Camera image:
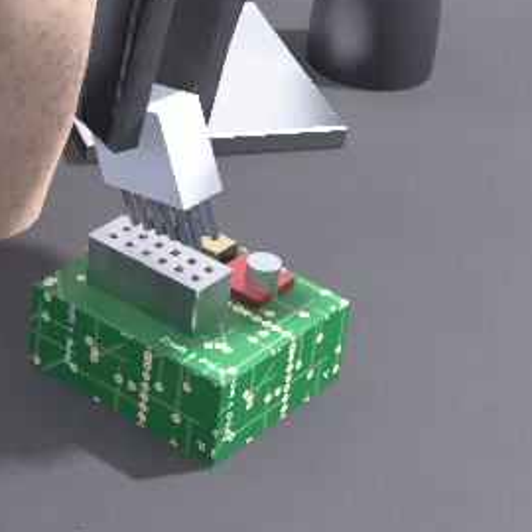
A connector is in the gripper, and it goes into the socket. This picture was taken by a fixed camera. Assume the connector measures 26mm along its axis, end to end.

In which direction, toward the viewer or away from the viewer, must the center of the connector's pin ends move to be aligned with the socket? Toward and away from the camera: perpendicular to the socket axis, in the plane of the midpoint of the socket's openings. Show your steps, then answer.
Bottom at x=174, y=232, socket at x=160, y=252
Gap along the axis ≈ 6.1 mm
Pushed straight in, it lands at x=171, y=263
Its miss has a component of 9.5 px toward the viewer
Scale that way ≈ 3.18 px/mm
Offset = 9.5 / 3.18 = 3.0 mm
So: Away

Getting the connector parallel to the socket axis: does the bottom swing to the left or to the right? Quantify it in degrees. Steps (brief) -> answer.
Bottom at x=174, y=232
20 mm back along its center line: x=145, y=124
If it were straight, that would be at x=186, y=126
The difference has a component of 40.8 px to the left
At about 6.19 px/mm, that's 40.8 / 6.19 = 6.6 mm
Its top leans asin(6.6 / 20) = 19° that way, so its bottom points to the right
So: Left, 19°

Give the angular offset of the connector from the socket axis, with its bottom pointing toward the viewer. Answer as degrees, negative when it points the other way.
4

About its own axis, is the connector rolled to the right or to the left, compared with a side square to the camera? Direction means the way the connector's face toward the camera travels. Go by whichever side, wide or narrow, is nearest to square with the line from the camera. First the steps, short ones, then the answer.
Across its bottom, its midline runs from x=164, y=238 to x=185, y=226
Square to the camera, that would run from x=161, y=235 to x=188, y=228
So it's rolled about 32° to the right
So: Right

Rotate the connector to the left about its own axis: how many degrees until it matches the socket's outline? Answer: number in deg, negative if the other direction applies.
-13

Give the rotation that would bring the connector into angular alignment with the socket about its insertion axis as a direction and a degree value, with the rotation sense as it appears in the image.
anticlockwise 13 deg

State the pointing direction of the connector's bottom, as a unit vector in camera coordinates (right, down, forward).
[0.27, 0.91, 0.31]

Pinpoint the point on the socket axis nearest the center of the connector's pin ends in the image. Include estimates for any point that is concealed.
x=163, y=221
